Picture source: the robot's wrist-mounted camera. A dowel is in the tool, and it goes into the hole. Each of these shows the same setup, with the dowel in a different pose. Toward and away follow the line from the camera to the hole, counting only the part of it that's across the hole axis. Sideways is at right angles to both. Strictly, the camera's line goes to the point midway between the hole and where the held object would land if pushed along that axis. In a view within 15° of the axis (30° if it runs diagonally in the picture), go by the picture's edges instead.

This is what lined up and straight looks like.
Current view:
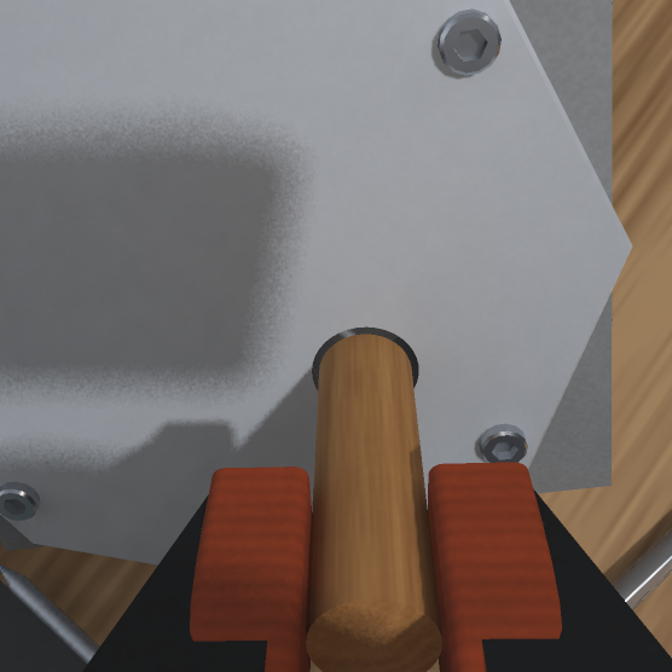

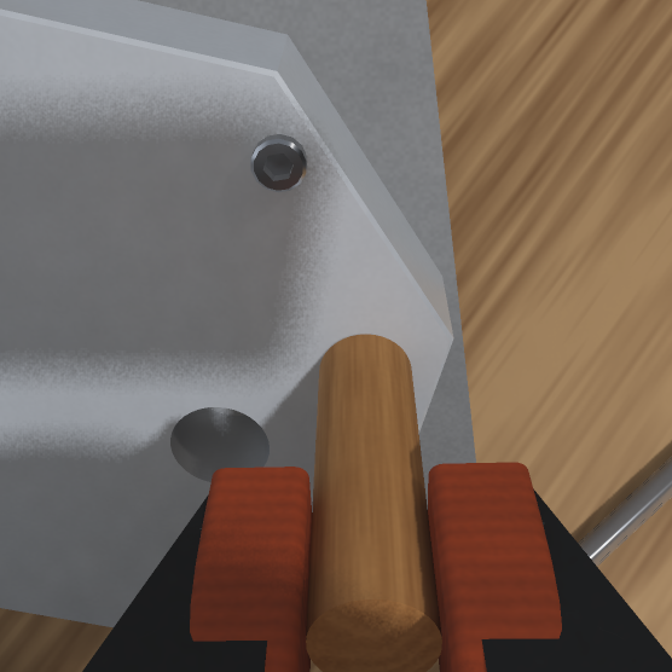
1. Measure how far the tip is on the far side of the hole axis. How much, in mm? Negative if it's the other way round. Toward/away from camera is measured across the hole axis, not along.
-15
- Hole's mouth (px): (219, 446)
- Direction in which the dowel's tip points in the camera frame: [0.04, -0.53, 0.85]

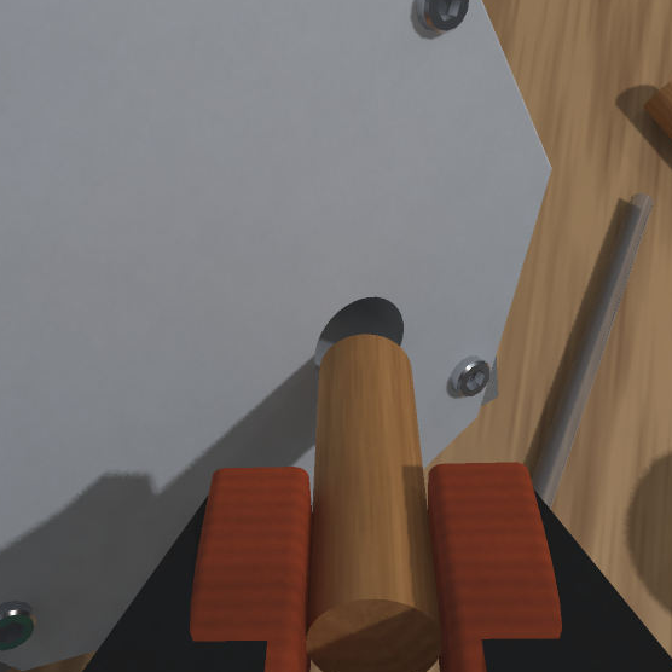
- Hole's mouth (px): (360, 344)
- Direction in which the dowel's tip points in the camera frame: [0.04, -0.53, 0.85]

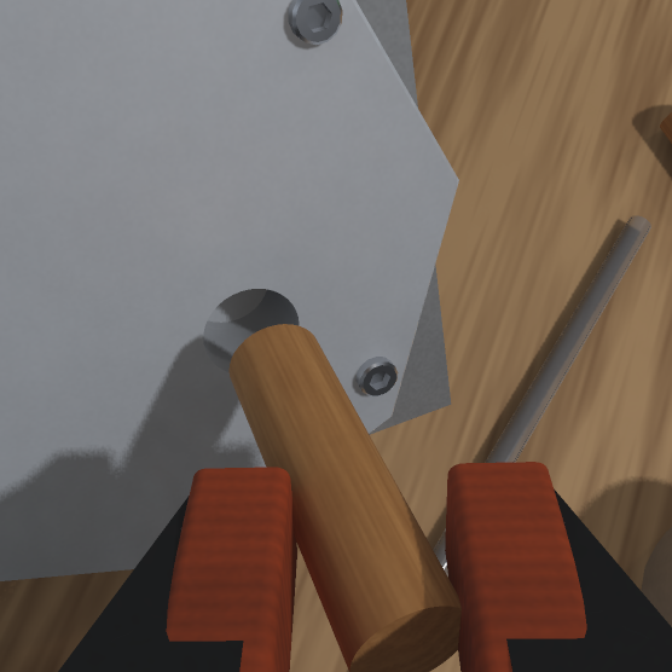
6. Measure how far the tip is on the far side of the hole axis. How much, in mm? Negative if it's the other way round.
-3
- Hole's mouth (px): (252, 332)
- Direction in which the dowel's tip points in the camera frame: [-0.33, -0.59, 0.74]

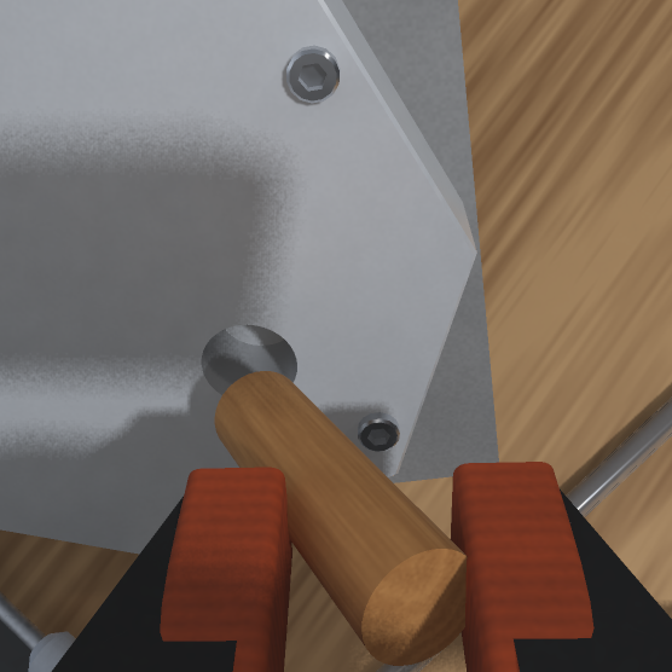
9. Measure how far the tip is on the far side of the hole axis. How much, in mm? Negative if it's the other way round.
-2
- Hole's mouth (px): (249, 365)
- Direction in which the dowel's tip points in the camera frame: [-0.40, -0.32, 0.86]

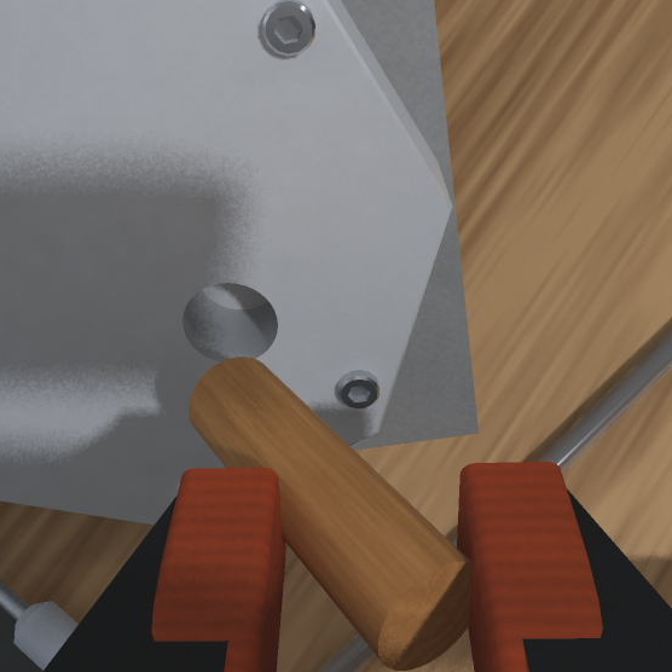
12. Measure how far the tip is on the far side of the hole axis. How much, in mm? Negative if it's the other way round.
0
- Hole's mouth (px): (230, 324)
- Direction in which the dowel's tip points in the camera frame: [-0.51, -0.40, 0.76]
